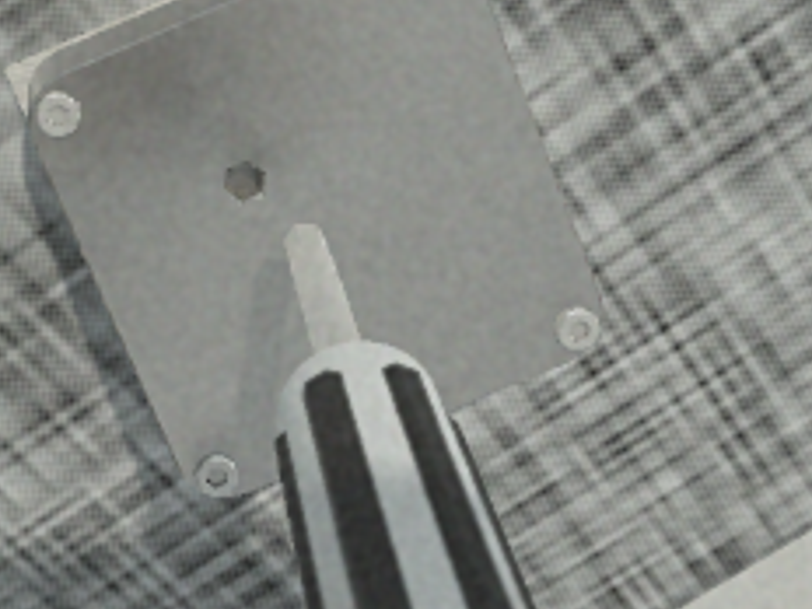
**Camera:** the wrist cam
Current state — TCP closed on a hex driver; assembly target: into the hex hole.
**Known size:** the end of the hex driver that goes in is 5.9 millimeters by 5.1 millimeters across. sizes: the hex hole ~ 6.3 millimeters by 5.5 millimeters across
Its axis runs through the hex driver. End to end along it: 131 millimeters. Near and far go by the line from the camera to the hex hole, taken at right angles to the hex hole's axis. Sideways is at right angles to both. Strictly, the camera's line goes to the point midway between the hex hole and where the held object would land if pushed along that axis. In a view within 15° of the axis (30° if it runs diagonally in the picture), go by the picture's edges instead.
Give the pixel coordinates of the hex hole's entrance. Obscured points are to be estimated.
[244, 182]
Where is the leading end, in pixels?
[304, 239]
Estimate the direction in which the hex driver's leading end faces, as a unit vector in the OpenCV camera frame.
[0.05, -0.33, 0.94]
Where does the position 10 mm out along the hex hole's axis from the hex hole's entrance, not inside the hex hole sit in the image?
[253, 198]
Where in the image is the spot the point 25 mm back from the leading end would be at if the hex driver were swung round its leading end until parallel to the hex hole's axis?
[334, 290]
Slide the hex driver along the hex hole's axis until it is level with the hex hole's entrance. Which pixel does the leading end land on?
[279, 197]
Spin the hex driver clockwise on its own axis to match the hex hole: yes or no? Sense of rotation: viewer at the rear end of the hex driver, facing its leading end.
No
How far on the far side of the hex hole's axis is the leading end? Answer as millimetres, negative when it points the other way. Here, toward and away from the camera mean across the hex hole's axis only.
+4.8
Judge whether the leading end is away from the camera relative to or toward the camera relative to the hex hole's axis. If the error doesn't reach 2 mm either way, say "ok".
Away
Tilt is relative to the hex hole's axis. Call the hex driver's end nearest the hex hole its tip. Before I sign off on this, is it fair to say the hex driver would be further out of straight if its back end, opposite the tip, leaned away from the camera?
Yes
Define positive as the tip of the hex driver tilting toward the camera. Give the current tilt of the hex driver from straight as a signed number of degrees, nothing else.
3
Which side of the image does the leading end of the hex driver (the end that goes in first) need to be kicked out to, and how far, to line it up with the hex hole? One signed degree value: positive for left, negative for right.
5°
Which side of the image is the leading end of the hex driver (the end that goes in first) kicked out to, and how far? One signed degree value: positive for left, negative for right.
-5°
